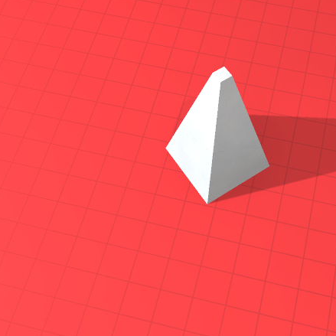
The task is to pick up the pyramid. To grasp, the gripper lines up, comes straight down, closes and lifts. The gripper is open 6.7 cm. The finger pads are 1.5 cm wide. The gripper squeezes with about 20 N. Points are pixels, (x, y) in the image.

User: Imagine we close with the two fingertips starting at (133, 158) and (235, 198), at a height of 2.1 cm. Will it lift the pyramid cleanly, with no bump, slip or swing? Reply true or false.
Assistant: false
